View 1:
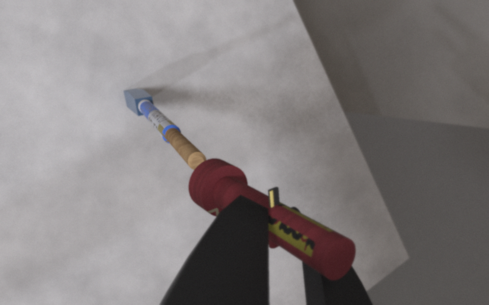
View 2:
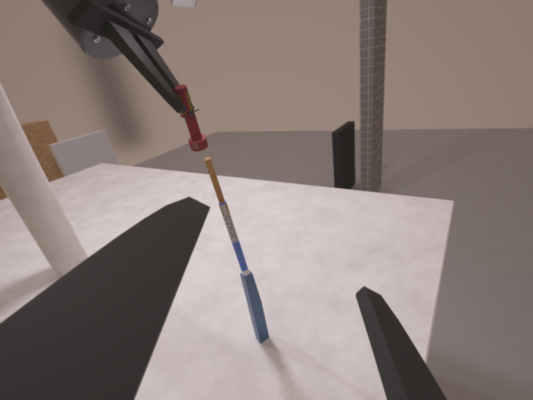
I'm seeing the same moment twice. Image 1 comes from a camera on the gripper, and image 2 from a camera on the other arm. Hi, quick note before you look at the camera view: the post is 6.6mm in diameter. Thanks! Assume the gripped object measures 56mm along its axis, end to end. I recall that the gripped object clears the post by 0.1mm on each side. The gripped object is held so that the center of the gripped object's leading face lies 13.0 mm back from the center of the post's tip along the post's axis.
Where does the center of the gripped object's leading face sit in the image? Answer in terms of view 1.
[211, 182]
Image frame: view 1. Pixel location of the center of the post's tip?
[198, 162]
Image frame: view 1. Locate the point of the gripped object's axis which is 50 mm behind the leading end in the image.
[321, 248]
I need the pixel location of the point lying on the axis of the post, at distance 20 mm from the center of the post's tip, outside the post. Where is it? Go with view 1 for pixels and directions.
[213, 178]
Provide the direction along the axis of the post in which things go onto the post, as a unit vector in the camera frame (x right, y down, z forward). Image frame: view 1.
[-0.34, -0.23, 0.91]
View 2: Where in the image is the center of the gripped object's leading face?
[199, 146]
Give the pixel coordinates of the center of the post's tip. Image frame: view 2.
[207, 158]
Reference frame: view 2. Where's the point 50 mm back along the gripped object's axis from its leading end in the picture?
[182, 93]
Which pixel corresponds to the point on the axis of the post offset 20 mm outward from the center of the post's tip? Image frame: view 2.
[200, 138]
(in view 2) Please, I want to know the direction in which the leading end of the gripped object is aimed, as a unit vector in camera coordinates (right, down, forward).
[0.13, 0.72, 0.68]
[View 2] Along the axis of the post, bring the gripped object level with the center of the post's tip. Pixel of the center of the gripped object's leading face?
[204, 159]
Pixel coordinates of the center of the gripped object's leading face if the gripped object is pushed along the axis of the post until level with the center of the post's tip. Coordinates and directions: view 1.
[201, 171]
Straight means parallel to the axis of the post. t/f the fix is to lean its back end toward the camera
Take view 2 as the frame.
false
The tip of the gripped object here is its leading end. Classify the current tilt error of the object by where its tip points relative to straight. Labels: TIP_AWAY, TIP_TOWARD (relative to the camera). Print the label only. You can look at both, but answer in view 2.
TIP_AWAY
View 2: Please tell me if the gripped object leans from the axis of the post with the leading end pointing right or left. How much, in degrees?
left, 1°
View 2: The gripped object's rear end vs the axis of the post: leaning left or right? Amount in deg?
right, 1°
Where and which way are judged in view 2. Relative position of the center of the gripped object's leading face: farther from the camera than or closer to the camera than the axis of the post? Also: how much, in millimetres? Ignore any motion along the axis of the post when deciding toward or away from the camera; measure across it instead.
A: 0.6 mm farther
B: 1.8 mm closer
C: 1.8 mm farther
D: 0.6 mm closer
B
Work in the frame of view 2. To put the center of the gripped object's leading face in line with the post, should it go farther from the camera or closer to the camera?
farther
